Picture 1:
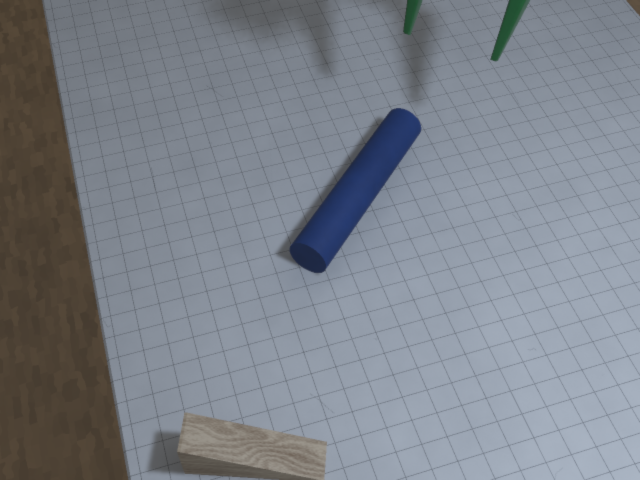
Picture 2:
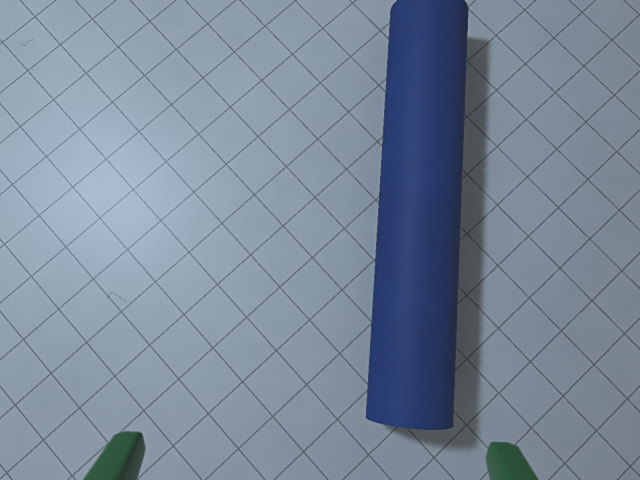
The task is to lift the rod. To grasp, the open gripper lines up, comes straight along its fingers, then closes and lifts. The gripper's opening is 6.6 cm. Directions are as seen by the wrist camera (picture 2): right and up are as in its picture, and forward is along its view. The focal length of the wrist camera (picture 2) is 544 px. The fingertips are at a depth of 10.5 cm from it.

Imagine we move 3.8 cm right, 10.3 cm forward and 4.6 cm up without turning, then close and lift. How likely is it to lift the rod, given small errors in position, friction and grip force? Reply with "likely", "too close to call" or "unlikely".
too close to call
